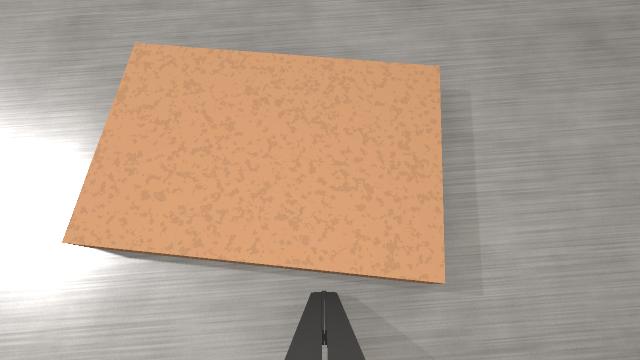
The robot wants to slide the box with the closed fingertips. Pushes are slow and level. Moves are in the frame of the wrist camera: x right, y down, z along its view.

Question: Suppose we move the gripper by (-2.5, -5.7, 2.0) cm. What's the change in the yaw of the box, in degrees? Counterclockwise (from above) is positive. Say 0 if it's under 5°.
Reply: 0
